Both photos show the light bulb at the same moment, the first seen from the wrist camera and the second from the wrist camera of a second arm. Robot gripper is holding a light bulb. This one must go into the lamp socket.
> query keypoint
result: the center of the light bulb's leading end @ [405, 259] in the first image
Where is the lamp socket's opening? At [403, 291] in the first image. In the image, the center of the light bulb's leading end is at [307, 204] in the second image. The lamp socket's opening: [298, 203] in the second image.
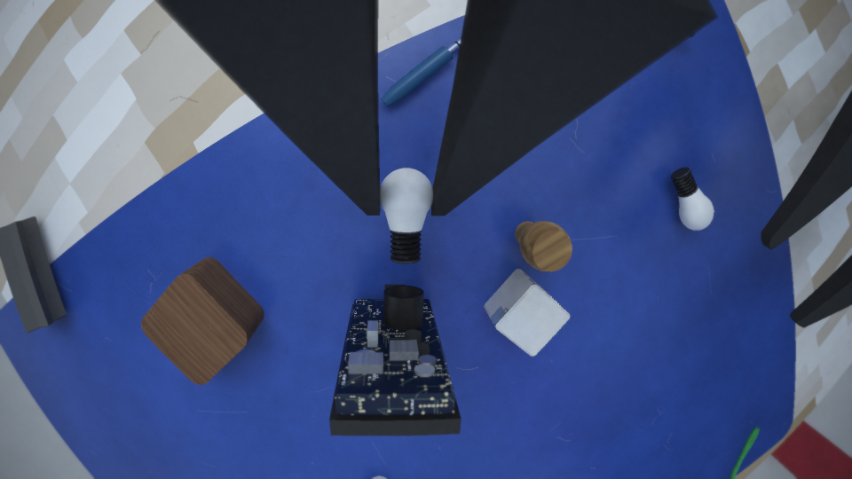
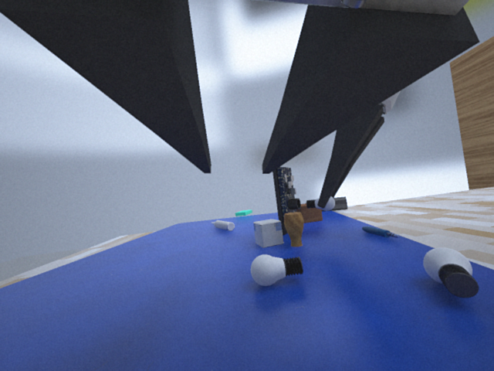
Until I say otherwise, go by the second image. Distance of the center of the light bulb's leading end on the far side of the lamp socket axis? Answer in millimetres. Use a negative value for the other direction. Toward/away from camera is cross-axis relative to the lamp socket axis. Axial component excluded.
0
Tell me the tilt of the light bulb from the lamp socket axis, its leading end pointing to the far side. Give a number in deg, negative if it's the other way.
0
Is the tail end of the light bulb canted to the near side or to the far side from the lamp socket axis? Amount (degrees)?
0°
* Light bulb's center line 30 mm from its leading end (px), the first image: [406, 181]
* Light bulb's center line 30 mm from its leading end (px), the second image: [330, 202]
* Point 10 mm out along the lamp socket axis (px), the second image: [305, 203]
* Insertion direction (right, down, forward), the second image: [-0.82, 0.12, 0.56]
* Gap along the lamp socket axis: 12 mm
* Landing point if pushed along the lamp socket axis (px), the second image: [298, 204]
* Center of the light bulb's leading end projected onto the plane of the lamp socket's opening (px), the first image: [405, 290]
